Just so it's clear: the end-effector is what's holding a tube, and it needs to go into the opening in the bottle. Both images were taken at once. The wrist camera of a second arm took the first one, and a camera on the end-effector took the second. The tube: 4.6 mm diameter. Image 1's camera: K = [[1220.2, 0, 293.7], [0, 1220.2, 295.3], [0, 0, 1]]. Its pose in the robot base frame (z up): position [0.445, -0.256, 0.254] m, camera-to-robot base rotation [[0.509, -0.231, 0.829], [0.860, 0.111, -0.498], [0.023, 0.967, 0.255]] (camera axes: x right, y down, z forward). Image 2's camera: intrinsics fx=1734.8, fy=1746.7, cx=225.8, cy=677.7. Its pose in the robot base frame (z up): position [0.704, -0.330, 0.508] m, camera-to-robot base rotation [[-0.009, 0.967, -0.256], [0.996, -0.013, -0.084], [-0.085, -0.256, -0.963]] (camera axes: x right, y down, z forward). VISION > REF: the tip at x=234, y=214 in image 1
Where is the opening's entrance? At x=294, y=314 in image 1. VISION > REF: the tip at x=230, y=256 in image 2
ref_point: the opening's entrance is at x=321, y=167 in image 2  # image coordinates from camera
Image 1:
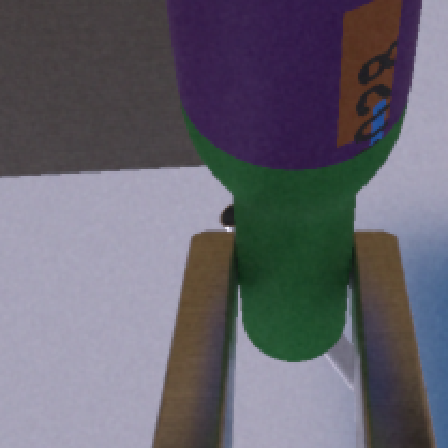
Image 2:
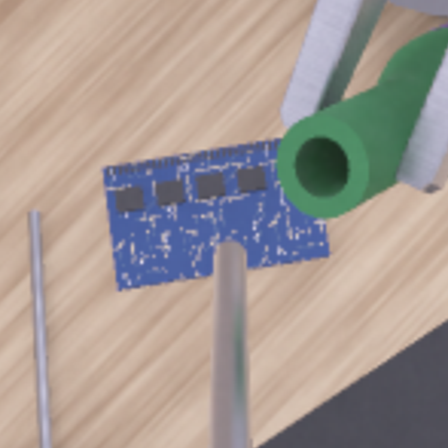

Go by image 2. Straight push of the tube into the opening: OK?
No. Swing the tube's rear end 13° up in the image and 24° away from the camera, pivoting on its tip. Move the tube 4.8 mm up in the image and 18.0 mm toward the camera. Then guide it straight in.
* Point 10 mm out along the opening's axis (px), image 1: x=294, y=347
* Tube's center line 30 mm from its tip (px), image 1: x=321, y=328
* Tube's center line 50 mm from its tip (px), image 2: x=230, y=370
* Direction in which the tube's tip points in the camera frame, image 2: [0.00, -0.48, 0.88]
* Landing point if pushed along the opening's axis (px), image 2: x=235, y=253
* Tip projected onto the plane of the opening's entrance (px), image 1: x=233, y=207

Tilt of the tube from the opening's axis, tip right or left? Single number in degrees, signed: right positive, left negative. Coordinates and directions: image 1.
-24

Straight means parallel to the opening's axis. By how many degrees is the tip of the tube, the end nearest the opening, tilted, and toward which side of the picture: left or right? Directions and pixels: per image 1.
24° to the left
